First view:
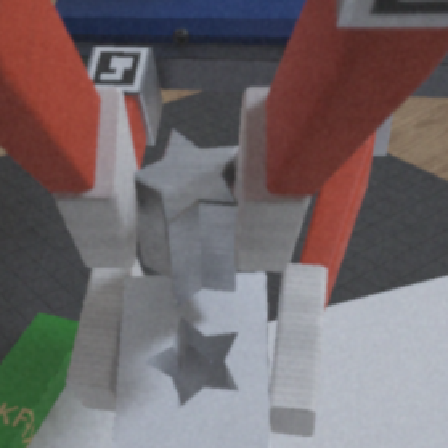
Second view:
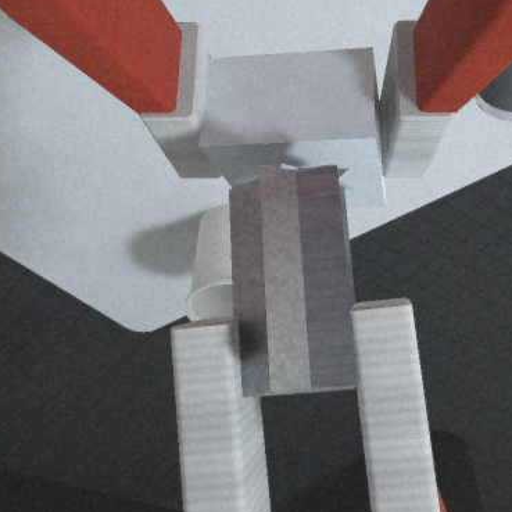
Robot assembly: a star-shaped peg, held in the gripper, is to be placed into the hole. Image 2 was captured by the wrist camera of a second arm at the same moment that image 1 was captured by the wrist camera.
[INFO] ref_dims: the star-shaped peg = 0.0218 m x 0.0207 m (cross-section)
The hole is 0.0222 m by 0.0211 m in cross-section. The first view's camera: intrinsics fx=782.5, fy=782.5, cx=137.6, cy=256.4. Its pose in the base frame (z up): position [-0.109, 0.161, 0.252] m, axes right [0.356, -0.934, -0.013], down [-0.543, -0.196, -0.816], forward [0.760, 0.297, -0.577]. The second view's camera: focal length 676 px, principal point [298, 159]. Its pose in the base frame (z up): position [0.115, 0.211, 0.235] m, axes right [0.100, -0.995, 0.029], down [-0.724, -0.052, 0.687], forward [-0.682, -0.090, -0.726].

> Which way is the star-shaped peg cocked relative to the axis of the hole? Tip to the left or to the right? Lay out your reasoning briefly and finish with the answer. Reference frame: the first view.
Tip at [194, 265]
30 mm back along its center line: [190, 193]
If it were straight, that would be at [177, 189]
The difference has a component of 11.3 px to the right
At about 5.23 px/mm, that's 11.3 / 5.23 = 2.2 mm
Its back end leans asin(2.2 / 30) = 4° that way, so its tip points to the left
Answer: Left
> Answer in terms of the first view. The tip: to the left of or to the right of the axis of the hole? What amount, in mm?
Right, 4.6 mm
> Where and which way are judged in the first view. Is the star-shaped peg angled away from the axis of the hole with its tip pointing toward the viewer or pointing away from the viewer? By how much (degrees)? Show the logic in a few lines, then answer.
If it were straight, the star-shaped peg would be seen about 30° from end-on
It's seen about 28° from end-on
Its back end leans 30 - 28 = 2° toward the viewer, so its tip points away from the viewer
Answer: Away, 2°
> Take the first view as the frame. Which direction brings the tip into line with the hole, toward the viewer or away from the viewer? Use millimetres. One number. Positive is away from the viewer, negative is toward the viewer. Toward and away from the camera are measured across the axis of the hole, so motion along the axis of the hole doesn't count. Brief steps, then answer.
The first view: tip at [194, 265], hole at [195, 361]
The second view: tip at [290, 180], hole at [307, 180]
Let g be the gap along the axis, d the offset away from the first view's camera, and s the offset to the right in the first view
s ≈ 4.6 mm
In the first view it looks 20.6 mm out along the axis: 0.39 g + 0.92 d - 0.03 s = 20.6
In the second view it looks -0.1 mm out along the axis: 0.95 g - 0.3 d - 0.12 s = -0.1
Solving: g = 6.7 mm, d = 19.7 mm
Answer: -19.7
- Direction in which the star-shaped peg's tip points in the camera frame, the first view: [0.09, 0.47, 0.88]
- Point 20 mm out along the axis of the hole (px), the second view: [306, 274]
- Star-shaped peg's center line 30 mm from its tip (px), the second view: [301, 351]
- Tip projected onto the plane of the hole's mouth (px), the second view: [290, 145]
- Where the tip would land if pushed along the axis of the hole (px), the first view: [197, 280]
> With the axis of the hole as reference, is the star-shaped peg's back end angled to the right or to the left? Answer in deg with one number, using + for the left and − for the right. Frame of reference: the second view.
-5
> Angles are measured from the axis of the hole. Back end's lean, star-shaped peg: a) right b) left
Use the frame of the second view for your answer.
a
